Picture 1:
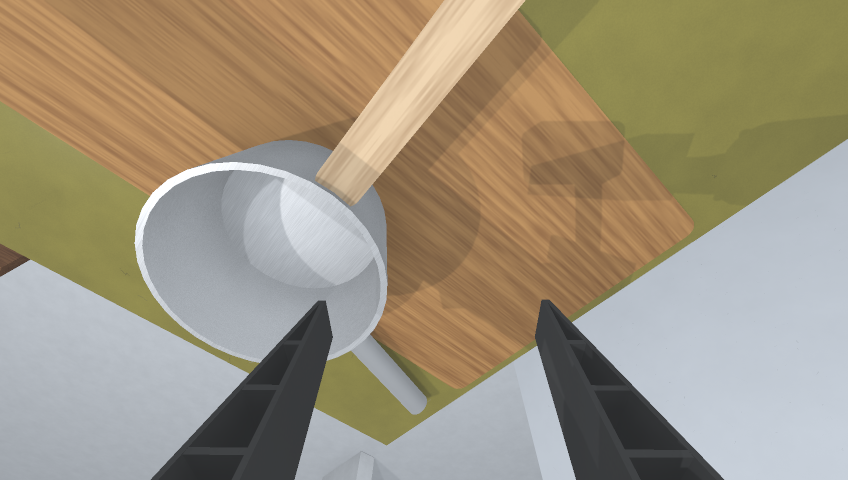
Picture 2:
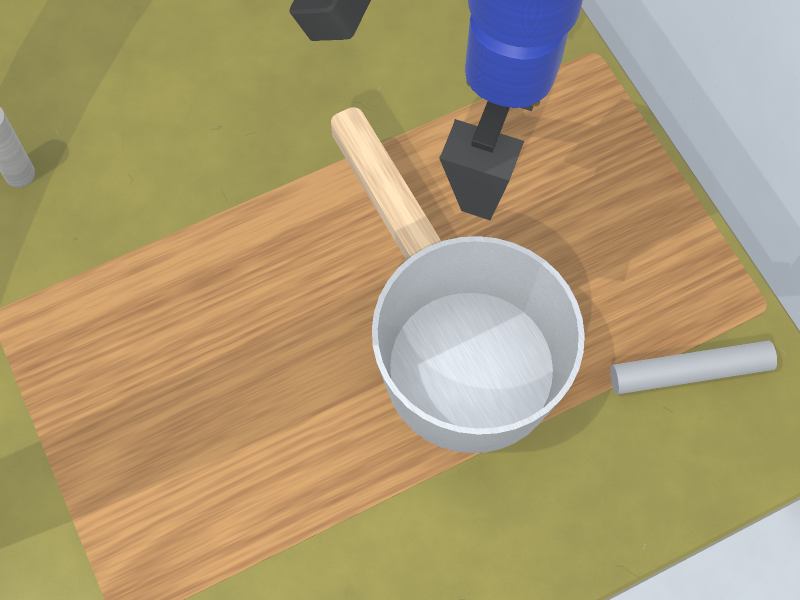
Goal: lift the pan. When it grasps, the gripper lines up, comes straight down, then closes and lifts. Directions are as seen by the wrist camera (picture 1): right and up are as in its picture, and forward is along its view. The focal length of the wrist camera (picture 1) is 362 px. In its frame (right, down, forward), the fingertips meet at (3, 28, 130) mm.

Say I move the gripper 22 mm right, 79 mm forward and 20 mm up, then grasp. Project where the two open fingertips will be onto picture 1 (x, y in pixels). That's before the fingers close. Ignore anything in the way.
(402, 255) and (532, 254)

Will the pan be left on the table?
Yes

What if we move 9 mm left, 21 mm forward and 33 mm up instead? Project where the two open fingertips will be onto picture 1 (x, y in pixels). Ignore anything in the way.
(321, 230) and (500, 229)

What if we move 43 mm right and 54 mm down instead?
(447, 469) and (658, 470)
